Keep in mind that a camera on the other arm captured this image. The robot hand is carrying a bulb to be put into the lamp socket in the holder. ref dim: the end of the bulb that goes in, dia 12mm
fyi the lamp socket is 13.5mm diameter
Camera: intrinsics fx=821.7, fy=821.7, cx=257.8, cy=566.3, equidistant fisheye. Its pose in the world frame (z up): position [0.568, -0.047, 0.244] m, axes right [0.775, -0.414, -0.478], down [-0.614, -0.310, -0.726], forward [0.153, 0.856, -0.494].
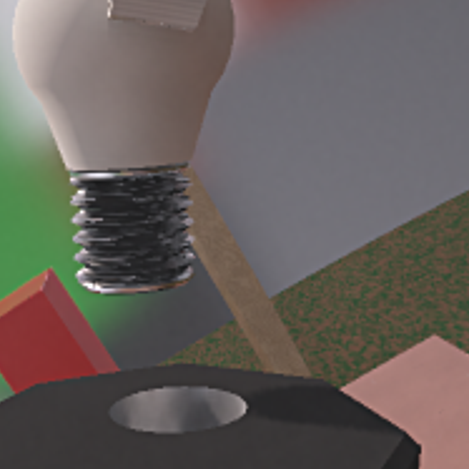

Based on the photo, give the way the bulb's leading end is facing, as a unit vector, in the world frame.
[-0.42, 0.22, -0.88]
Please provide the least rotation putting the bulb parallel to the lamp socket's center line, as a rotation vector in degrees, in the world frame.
[-3, 2, 2]
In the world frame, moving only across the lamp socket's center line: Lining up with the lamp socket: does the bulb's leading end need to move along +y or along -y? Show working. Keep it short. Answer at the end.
Move right ≈ 3.6 mm, along [0.82, -0.30, -0.48]
Move to the far side ≈ -5.6 mm, along [0.34, 0.94, 0.00]
y: 3.6 × -0.3 + -5.6 × 0.94 = -6.3 mm
So: -y
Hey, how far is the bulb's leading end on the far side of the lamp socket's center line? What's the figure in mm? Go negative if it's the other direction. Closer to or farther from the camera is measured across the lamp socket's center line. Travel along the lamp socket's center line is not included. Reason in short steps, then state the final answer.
Leading end at (136, 280), lamp socket at (177, 407)
Gap along the axis ≈ 11.9 mm
Pushed straight in, it lands at (141, 392)
Its miss has a component of 17.5 px to the far side
Scale that way ≈ 3.13 px/mm
Offset = 17.5 / 3.13 = 5.6 mm
So: 5.6
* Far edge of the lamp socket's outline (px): (175, 387)
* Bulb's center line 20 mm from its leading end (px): (125, 81)
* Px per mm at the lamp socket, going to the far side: 3.3
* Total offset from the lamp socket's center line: 6.6 mm
